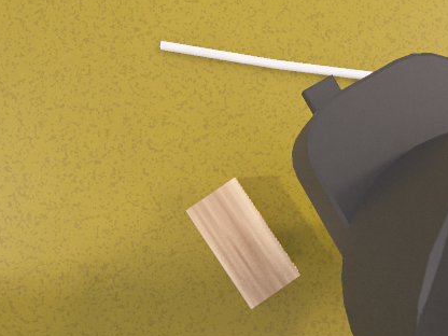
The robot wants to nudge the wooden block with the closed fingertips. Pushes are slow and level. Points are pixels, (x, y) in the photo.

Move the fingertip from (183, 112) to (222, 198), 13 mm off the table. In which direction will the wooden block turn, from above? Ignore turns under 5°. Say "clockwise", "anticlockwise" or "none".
none
